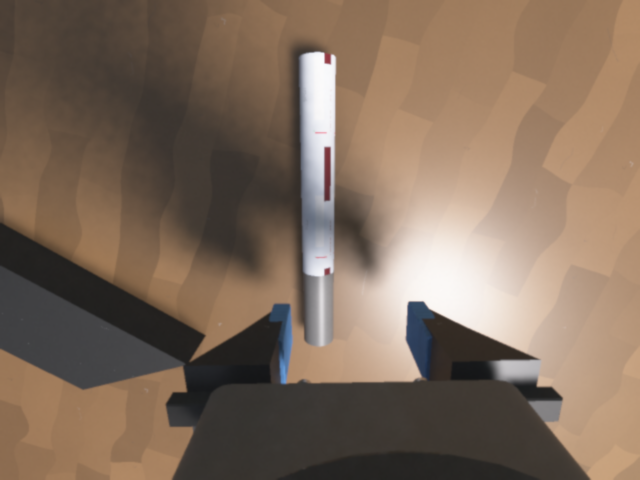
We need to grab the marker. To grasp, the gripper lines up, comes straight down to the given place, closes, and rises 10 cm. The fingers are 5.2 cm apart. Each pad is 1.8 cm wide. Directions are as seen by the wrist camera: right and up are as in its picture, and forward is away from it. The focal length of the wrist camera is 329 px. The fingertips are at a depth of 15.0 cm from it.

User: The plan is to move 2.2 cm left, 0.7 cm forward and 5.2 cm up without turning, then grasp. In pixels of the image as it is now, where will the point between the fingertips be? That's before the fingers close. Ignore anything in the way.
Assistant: (301, 208)

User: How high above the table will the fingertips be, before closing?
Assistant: 1.5 cm

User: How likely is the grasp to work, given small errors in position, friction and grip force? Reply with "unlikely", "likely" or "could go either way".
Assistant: unlikely
